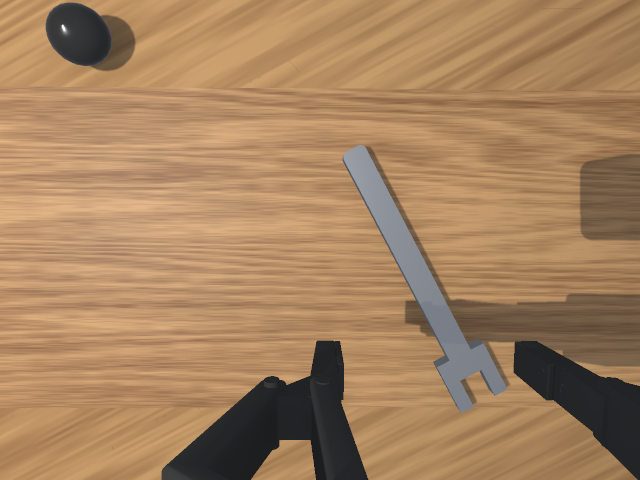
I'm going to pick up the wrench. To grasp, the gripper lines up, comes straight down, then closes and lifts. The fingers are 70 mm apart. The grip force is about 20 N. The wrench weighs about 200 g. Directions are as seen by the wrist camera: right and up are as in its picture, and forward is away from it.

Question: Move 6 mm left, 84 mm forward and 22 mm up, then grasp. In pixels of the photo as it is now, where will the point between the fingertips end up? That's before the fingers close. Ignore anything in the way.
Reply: (379, 279)

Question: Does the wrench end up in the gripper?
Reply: No.

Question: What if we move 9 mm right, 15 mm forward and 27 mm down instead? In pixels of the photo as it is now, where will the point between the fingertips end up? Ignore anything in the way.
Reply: (436, 407)

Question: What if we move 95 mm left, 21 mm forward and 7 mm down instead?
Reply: (206, 358)

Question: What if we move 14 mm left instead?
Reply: (391, 356)

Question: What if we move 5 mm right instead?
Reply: (439, 356)

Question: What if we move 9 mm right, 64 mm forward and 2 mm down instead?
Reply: (412, 326)

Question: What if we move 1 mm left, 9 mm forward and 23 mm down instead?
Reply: (419, 405)

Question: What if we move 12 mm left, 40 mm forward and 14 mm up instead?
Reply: (381, 304)

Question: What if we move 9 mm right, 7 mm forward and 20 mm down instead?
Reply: (443, 400)
